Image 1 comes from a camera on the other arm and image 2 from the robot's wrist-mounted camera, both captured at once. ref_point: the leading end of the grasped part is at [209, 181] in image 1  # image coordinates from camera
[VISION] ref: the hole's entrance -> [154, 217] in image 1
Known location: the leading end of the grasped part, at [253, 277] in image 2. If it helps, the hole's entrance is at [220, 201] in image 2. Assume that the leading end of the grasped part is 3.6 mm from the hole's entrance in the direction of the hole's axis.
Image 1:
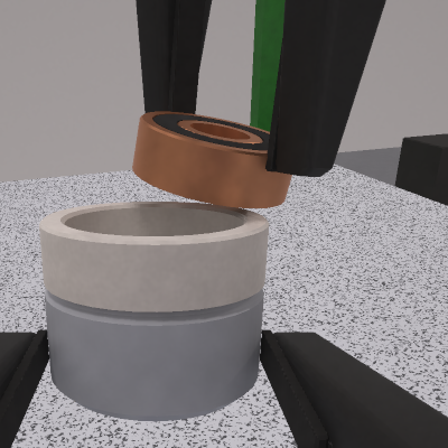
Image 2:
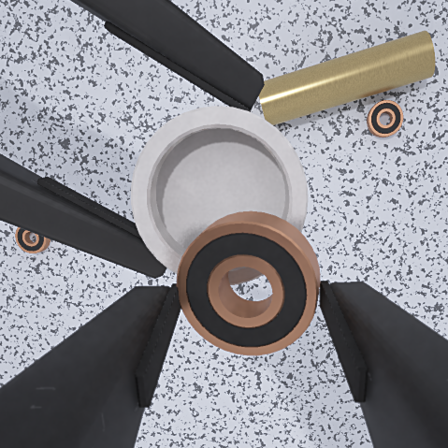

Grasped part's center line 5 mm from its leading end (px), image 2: [247, 287]

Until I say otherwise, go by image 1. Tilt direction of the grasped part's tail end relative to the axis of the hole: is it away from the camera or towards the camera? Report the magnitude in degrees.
Towards, 8°
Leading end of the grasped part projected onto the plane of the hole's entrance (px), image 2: [252, 272]
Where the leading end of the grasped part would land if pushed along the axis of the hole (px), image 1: [208, 204]
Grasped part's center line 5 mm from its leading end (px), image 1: [216, 147]

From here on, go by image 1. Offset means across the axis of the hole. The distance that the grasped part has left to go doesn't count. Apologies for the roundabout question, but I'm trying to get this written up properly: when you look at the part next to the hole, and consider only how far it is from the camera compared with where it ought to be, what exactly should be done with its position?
Move it closer to the camera

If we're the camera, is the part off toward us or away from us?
away from us
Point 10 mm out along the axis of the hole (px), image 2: [218, 209]
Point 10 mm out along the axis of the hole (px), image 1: [154, 139]
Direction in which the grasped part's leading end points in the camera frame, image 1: [-0.17, 0.84, 0.51]

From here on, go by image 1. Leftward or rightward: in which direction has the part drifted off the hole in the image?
Rightward

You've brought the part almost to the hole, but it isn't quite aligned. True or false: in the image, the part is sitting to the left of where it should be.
False

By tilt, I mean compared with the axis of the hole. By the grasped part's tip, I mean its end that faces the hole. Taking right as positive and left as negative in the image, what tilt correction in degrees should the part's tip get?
11°

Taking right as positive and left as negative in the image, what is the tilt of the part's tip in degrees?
-11°

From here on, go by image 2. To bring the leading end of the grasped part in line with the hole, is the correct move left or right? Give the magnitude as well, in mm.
Left, 5.6 mm
